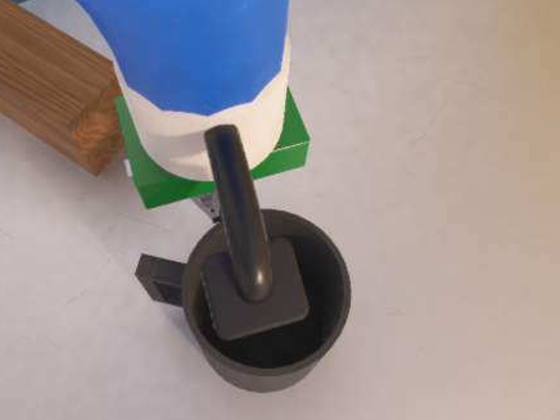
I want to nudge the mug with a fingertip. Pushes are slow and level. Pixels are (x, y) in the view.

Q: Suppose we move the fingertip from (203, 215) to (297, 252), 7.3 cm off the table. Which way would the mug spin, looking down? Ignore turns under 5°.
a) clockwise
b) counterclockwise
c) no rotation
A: a
